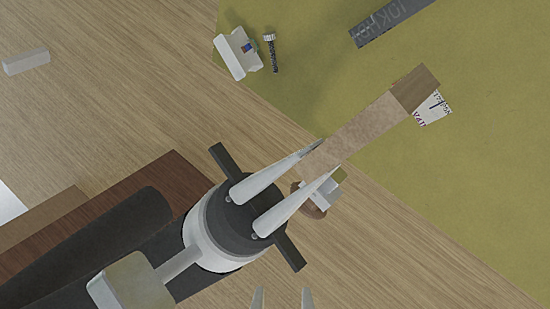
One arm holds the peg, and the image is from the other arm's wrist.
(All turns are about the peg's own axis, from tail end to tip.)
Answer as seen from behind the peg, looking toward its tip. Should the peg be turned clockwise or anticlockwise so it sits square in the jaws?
Anticlockwise

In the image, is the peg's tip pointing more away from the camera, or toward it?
Toward

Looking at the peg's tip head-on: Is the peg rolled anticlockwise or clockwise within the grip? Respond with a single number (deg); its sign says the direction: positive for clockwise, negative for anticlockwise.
-4

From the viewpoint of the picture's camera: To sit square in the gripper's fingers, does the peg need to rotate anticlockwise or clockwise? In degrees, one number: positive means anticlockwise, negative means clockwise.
-4

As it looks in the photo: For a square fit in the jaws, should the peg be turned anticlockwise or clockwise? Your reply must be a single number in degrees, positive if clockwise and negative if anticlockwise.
4
